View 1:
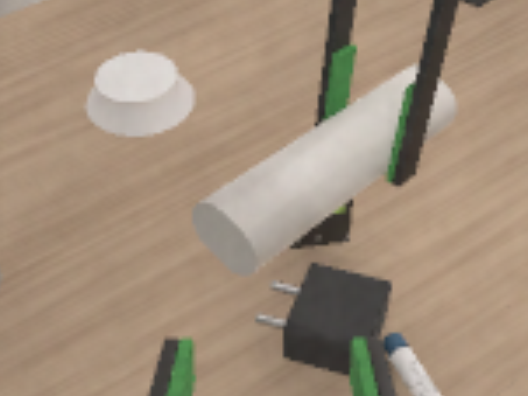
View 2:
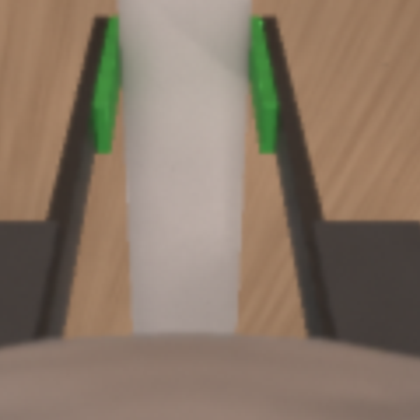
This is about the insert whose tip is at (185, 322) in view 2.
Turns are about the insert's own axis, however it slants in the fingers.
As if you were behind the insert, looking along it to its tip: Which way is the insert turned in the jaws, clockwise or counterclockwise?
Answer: counterclockwise
